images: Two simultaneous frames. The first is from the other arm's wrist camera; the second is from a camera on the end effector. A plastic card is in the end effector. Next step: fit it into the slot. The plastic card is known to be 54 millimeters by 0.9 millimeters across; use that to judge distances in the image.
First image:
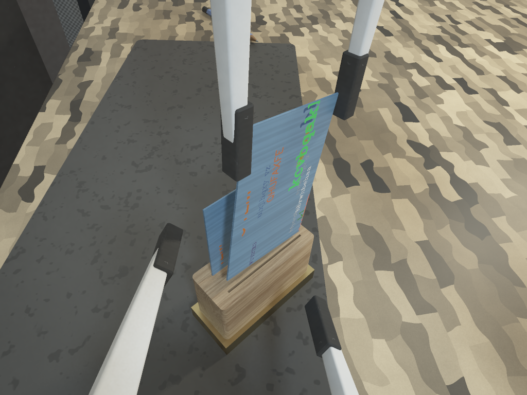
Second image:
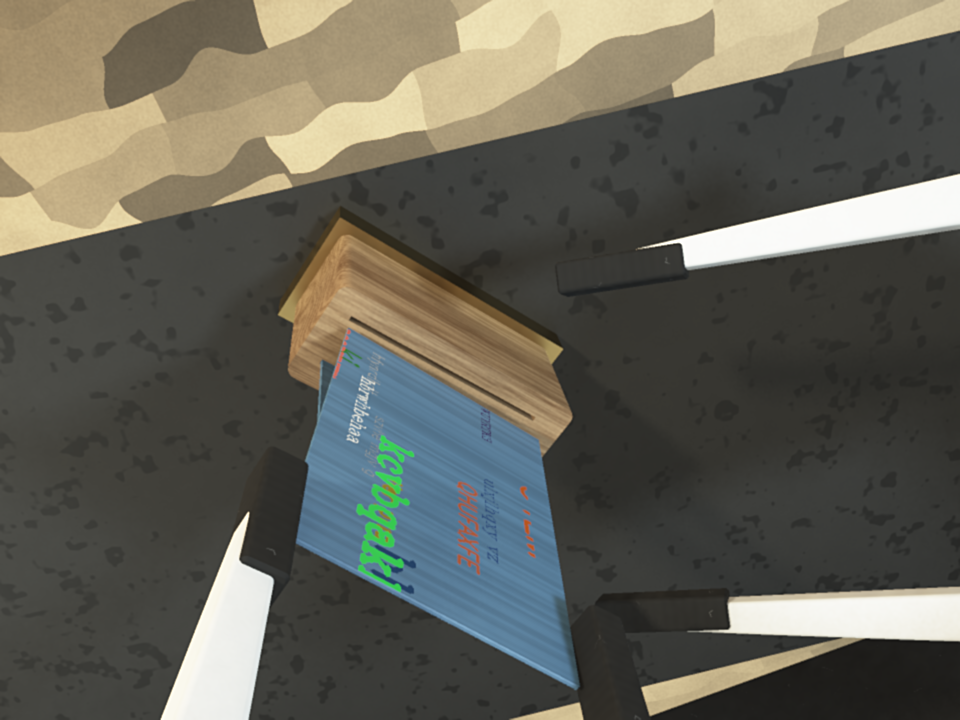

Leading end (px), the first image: [265, 253]
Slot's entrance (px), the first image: [266, 261]
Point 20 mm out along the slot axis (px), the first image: [268, 239]
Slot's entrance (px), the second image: [446, 370]
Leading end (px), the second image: [445, 386]
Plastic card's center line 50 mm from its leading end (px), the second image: [441, 494]
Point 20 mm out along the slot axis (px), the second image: [454, 412]
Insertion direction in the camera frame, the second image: [-0.12, -0.46, 0.88]
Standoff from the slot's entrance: 6 mm
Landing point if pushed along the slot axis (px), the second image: [443, 374]
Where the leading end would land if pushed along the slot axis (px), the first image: [265, 260]
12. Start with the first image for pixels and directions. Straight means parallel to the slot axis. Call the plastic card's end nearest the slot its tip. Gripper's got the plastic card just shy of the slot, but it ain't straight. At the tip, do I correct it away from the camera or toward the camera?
Away
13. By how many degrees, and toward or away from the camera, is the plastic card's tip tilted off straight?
5 degrees, toward the camera.
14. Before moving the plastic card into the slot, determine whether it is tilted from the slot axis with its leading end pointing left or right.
Left
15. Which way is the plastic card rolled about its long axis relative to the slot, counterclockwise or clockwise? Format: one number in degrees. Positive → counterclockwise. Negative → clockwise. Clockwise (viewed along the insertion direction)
1
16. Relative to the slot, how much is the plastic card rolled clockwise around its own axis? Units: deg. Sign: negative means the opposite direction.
-1
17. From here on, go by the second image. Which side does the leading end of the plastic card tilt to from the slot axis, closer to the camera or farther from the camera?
Farther
